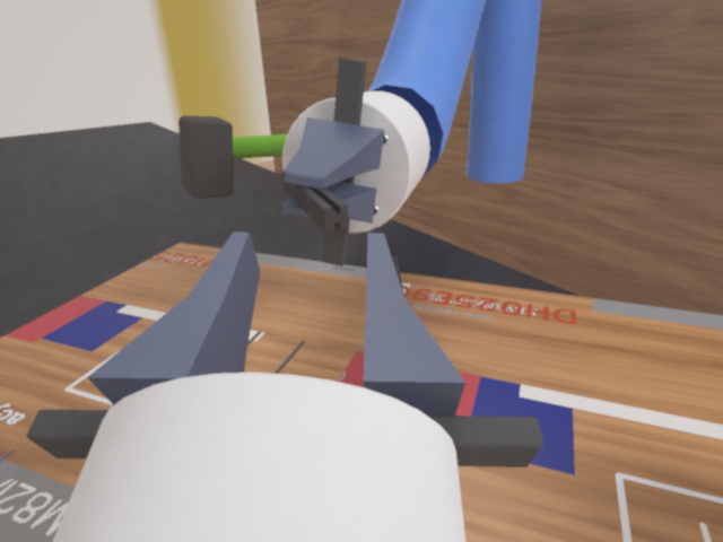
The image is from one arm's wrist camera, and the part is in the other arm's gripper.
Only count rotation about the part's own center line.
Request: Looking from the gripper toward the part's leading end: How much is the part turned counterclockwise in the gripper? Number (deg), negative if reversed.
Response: -8
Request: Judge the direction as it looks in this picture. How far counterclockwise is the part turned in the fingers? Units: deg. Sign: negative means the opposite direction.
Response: 8
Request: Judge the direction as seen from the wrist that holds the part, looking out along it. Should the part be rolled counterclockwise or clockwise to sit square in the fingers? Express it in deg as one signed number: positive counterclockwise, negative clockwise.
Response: 8
